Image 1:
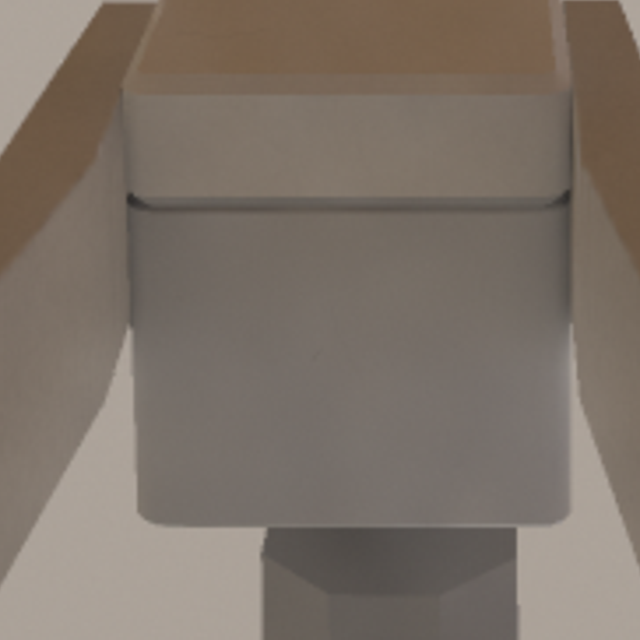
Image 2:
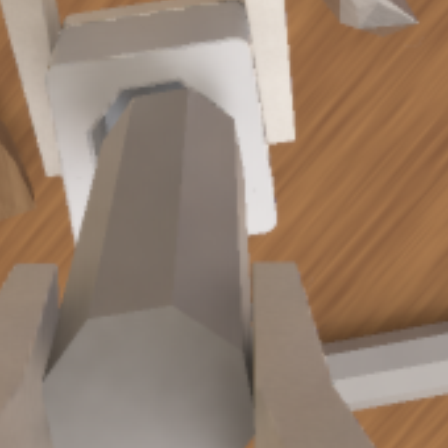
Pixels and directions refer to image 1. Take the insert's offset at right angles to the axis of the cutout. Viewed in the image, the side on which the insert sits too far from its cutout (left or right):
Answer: Right

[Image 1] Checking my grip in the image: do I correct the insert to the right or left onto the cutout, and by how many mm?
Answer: Left, 2.1 mm

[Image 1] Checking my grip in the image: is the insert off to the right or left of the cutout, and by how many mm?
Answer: Right, 2.1 mm

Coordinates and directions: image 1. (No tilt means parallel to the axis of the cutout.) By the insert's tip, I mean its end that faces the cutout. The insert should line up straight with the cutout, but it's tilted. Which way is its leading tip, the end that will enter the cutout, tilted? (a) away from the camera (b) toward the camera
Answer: a

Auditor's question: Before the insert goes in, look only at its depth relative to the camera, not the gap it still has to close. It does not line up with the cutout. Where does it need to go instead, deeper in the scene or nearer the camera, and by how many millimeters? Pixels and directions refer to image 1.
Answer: Deeper in the scene, 1.6 mm

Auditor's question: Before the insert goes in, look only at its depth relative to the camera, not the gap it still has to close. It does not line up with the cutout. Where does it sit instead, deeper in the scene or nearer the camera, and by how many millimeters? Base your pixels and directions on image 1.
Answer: Nearer the camera, 1.6 mm
